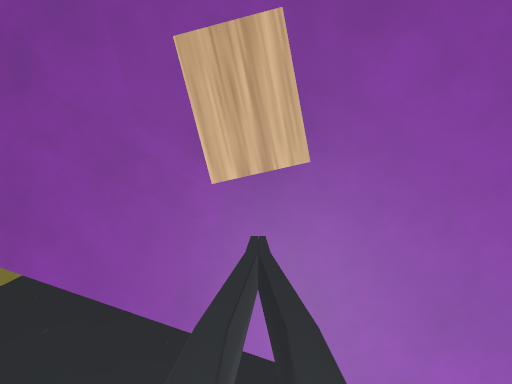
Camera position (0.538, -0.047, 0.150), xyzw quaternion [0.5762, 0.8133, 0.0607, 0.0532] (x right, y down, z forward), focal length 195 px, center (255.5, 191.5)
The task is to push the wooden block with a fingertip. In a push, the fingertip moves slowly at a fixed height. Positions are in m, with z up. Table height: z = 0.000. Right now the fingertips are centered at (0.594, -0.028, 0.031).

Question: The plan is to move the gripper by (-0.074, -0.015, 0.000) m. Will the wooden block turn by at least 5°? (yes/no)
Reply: yes

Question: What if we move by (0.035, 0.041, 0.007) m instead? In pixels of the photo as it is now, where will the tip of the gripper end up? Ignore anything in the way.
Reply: (299, 325)

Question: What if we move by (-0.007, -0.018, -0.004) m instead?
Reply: (235, 232)
